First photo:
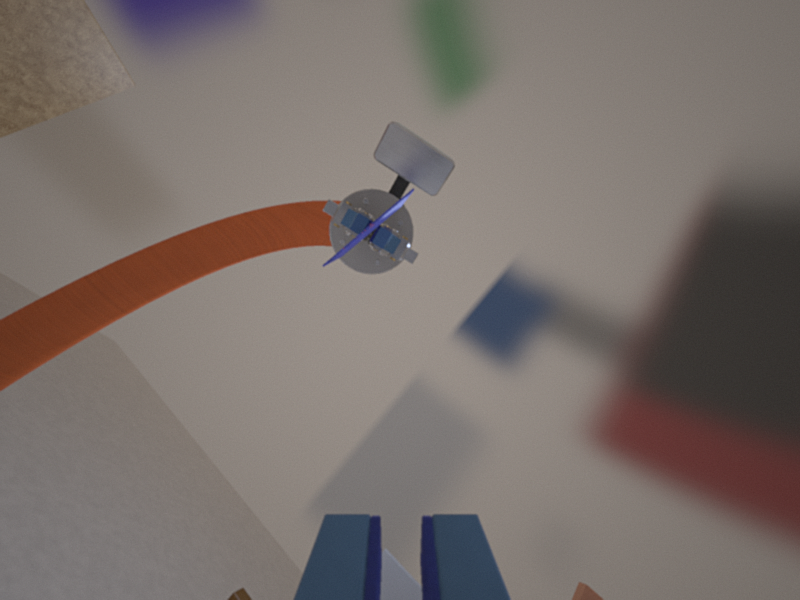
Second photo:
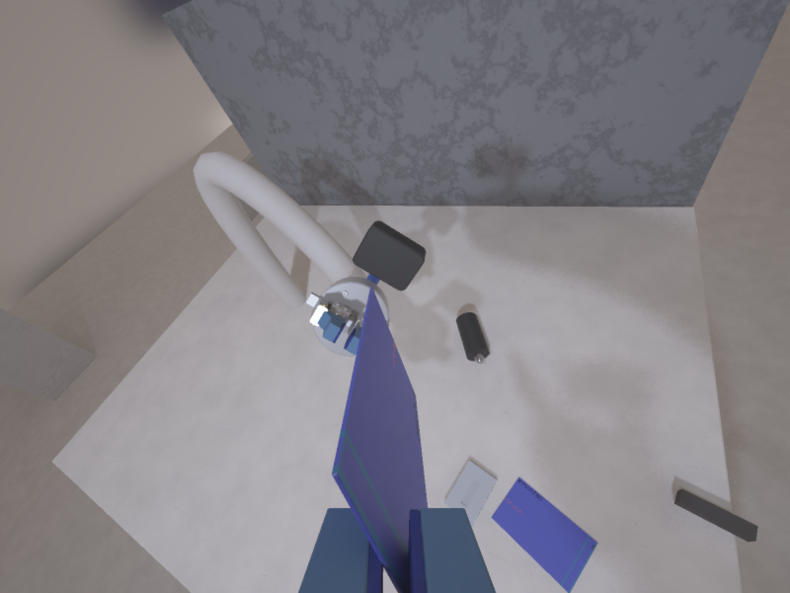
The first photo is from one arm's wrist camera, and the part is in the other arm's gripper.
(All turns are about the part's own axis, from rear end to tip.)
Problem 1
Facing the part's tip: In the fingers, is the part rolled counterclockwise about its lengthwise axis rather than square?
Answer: No
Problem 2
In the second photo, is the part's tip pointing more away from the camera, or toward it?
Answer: Away
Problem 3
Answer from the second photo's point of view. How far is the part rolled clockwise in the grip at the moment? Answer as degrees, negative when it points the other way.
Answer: -20
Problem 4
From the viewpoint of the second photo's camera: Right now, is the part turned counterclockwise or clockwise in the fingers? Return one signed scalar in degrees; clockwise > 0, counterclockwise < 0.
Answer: -20
